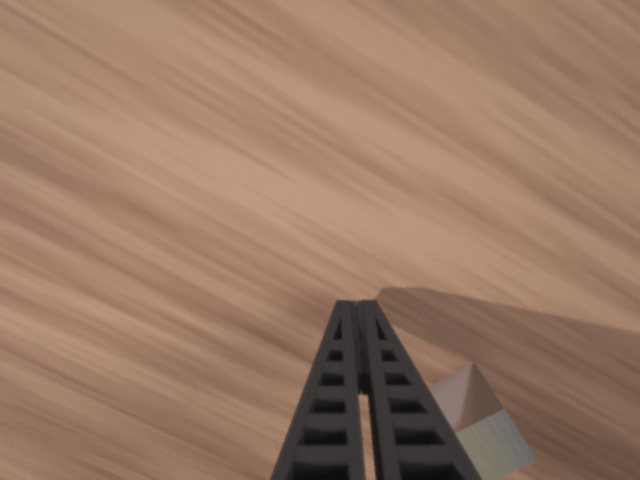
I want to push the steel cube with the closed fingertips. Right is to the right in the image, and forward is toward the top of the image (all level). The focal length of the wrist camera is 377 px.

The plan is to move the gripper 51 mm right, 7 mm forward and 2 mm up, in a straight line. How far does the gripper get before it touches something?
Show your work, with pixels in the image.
Path of the gripper's tip: (355, 310) to (517, 295)
Height above the table: 10 mm to 13 mm
Nothing is in the way.
Answer: All the way

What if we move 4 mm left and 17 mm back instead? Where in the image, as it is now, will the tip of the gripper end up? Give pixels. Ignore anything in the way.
(343, 355)
